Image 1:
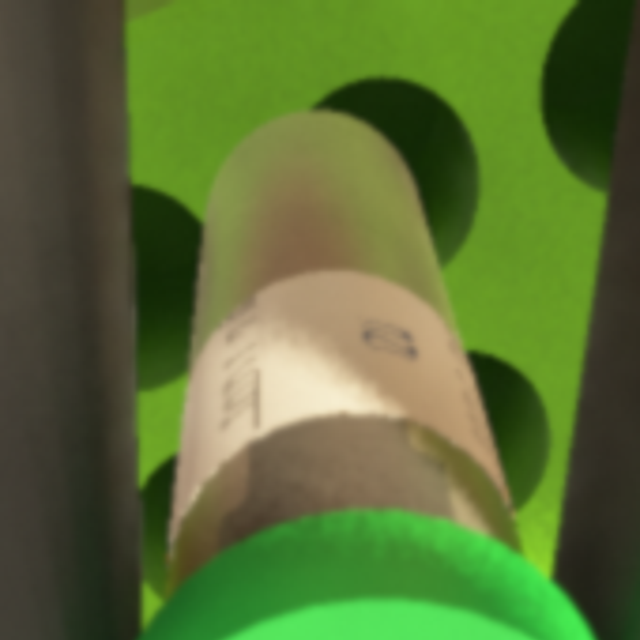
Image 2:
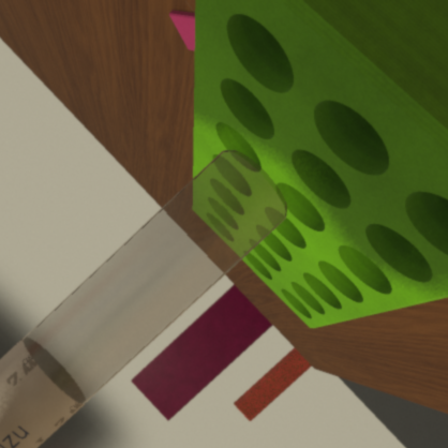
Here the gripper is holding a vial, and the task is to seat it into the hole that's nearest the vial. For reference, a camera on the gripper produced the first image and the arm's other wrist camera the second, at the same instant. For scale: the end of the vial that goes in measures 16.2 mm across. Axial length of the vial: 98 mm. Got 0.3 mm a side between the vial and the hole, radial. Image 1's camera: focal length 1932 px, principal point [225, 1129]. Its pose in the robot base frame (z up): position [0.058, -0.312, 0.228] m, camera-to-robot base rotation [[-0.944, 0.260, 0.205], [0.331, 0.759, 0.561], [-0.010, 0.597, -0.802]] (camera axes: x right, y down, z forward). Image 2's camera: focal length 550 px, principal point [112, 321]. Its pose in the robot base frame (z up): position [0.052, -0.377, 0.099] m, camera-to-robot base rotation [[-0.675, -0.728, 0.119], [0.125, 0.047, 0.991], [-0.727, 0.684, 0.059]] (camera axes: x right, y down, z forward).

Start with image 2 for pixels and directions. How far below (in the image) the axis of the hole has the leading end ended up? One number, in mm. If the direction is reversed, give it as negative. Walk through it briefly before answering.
Leading end at [256, 182], hole at [349, 139]
Gap along the axis ≈ 17.5 mm
Pushed straight in, it lands at [331, 111]
Its miss has a component of 32.2 px toward the top of the picture
Scale that way ≈ 5.72 px/mm
Offset = 32.2 / 5.72 = 5.6 mm
Answer: -5.6
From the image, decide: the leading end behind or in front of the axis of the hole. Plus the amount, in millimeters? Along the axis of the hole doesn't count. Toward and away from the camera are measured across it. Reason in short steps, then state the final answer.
Leading end at [256, 182], hole at [349, 139]
Gap along the axis ≈ 17.5 mm
Pushed straight in, it lands at [331, 111]
Its miss has a component of 6.0 px toward the viewer
Scale that way ≈ 2.78 px/mm
Offset = 6.0 / 2.78 = 2.2 mm
Answer: 2.2 mm in front
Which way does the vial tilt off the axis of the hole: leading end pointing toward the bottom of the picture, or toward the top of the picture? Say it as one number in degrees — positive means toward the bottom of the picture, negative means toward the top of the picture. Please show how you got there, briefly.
Leading end at [256, 182]
50 mm back along its center line: [49, 374]
If it were straight, that would be at [50, 376]
The difference has a component of 1.8 px toward the top of the picture
At about 5.54 px/mm, that's 1.8 / 5.54 = 0.3 mm
Its back end leans asin(0.3 / 50) = 0° that way
Answer: 0
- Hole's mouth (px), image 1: [378, 190]
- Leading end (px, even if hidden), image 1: [312, 227]
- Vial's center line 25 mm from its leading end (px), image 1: [320, 314]
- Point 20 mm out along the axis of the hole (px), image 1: [392, 246]
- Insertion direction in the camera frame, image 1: [0.01, -0.60, 0.80]
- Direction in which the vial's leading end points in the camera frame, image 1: [0.02, -0.60, 0.80]
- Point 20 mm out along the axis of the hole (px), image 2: [265, 217]
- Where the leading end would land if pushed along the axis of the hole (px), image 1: [306, 180]
